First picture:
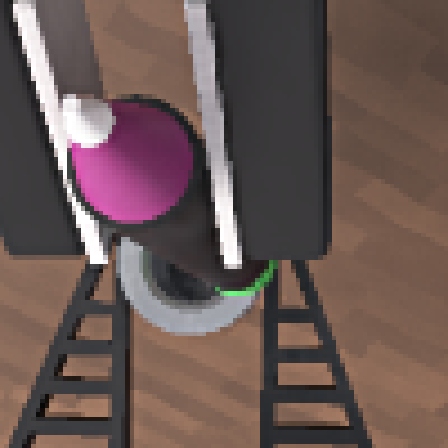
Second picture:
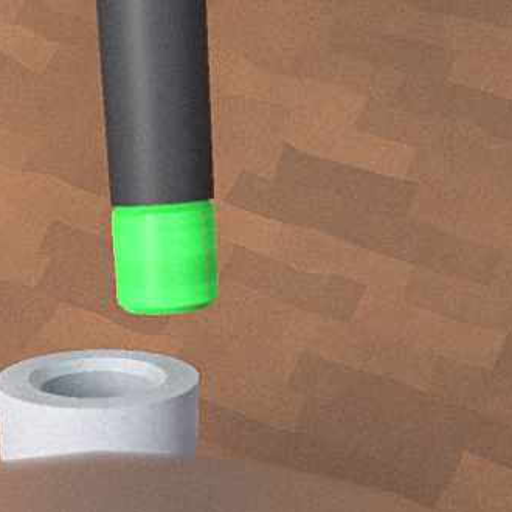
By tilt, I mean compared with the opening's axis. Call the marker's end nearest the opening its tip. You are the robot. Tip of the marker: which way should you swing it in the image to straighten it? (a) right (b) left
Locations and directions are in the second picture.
b
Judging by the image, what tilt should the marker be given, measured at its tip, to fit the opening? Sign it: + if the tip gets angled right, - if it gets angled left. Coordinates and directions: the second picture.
-3°
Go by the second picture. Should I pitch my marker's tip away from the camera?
Yes.
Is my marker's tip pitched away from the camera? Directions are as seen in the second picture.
No.
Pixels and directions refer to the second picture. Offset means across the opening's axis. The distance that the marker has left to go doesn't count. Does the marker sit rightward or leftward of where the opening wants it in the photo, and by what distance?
Rightward, 9 mm
